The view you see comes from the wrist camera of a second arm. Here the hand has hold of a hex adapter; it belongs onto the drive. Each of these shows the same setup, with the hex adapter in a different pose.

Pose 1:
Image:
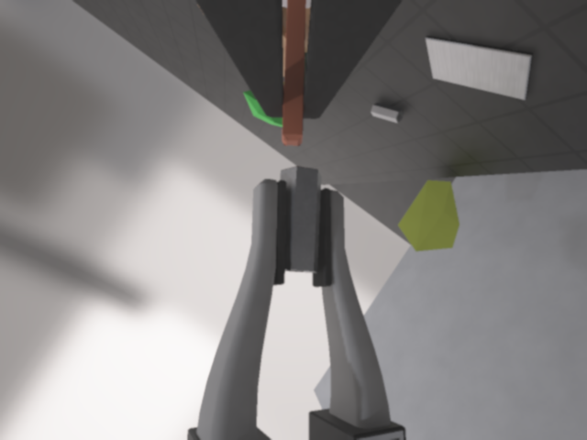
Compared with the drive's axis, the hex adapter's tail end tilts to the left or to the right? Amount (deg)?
left, 2°

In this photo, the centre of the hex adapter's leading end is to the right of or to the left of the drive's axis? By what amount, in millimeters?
right, 3.1 mm

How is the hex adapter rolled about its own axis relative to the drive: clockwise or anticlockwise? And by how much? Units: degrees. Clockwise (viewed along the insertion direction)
clockwise, 16°

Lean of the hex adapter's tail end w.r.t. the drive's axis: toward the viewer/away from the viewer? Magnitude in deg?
away, 1°

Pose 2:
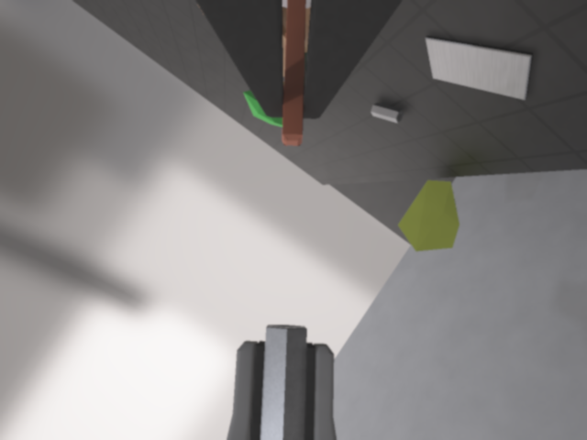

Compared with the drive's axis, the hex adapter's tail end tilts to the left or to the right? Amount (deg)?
0°

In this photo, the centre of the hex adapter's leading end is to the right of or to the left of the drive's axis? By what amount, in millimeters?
0.0 mm

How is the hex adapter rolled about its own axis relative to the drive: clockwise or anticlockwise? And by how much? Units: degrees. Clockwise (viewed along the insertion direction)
anticlockwise, 29°

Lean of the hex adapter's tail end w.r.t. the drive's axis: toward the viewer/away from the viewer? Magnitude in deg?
0°

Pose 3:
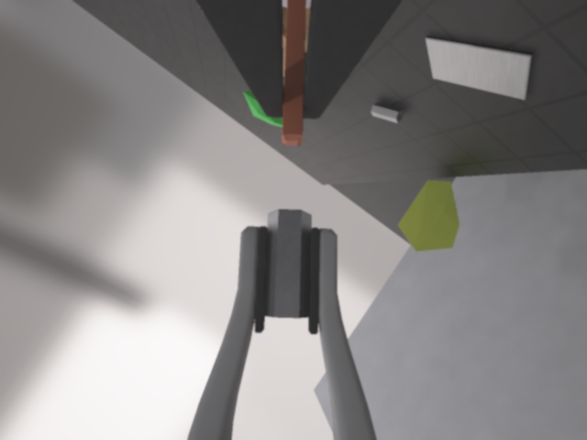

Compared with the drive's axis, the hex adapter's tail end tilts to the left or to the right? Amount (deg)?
0°

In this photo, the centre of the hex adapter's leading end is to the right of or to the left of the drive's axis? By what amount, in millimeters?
0.0 mm

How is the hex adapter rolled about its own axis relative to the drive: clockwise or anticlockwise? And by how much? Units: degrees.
0°

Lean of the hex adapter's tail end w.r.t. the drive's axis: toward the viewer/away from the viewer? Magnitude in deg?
0°

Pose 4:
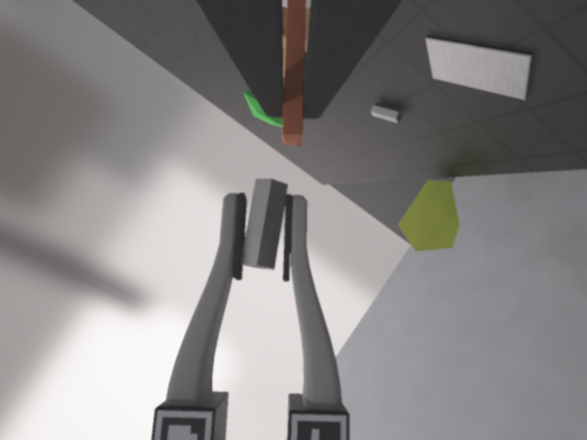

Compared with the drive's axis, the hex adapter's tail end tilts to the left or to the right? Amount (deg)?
left, 7°

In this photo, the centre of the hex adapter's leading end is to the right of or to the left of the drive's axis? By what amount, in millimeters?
left, 6.2 mm

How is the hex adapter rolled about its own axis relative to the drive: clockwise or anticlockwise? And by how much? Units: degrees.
clockwise, 31°

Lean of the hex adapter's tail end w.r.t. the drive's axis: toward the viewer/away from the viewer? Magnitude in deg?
away, 1°

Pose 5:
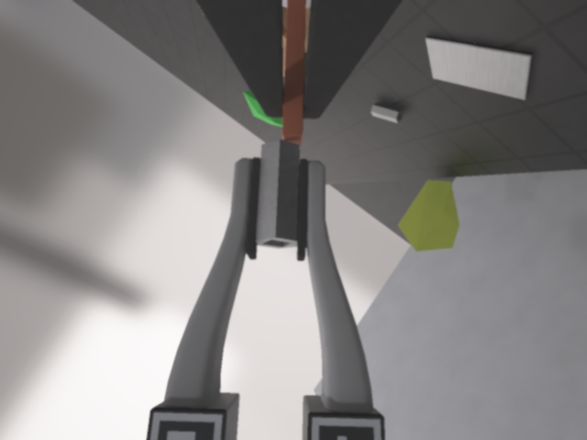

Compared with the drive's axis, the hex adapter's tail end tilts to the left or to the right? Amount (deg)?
0°

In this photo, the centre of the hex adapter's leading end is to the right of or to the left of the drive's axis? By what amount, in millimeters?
left, 3.3 mm

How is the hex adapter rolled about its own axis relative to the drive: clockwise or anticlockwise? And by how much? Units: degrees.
clockwise, 28°

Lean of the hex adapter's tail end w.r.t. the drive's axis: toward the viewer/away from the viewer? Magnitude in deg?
toward, 5°

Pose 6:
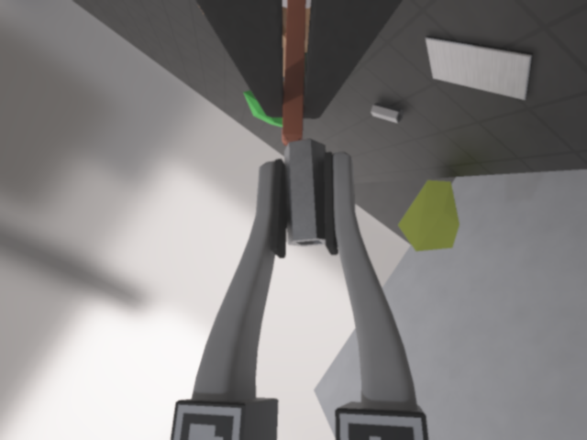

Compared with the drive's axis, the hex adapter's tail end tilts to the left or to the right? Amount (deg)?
right, 4°

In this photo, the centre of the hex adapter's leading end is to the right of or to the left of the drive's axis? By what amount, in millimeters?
right, 3.8 mm

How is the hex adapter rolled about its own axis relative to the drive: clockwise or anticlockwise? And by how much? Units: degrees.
anticlockwise, 17°

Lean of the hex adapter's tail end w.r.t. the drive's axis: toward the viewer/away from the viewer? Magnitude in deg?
toward, 1°

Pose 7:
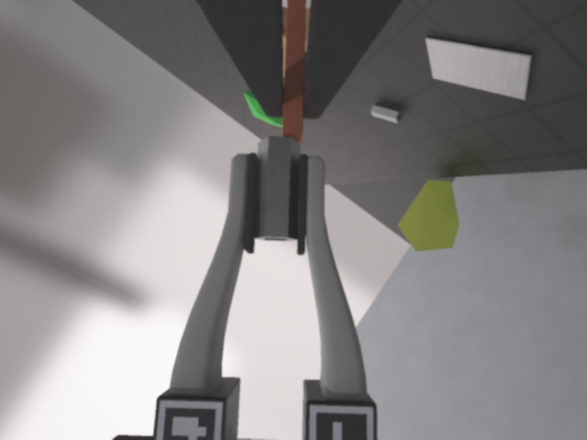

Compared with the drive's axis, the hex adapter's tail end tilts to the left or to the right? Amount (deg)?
0°

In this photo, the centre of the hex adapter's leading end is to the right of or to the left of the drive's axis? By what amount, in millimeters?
left, 4.0 mm

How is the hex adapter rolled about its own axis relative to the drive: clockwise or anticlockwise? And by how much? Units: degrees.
clockwise, 3°

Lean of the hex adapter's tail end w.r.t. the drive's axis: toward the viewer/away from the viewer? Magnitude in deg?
away, 3°

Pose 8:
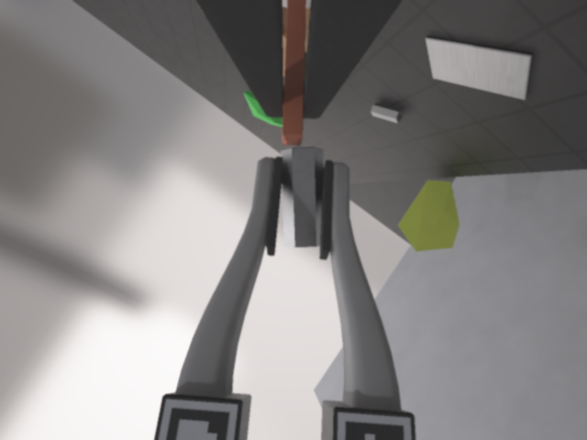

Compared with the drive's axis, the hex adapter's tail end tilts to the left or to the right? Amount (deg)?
right, 4°

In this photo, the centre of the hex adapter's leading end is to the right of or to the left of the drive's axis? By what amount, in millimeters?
right, 3.1 mm

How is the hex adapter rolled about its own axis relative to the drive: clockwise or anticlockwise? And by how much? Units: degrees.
0°

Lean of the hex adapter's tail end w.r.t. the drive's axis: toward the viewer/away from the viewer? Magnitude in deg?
away, 17°
